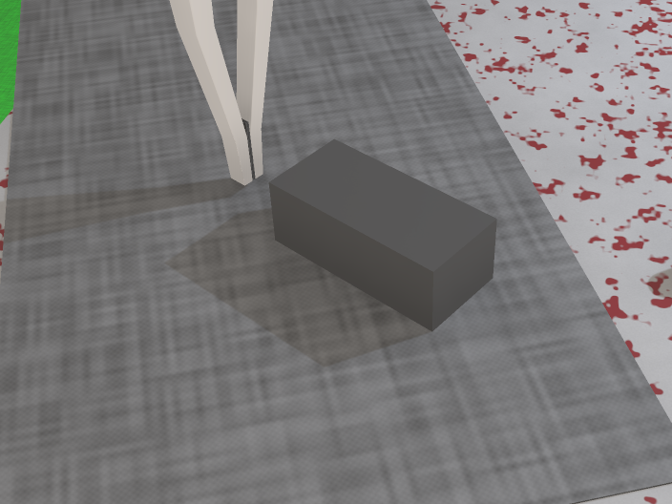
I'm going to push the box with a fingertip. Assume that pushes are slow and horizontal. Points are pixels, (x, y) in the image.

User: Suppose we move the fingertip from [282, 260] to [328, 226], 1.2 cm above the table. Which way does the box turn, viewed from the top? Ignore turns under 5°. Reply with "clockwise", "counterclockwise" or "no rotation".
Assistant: clockwise
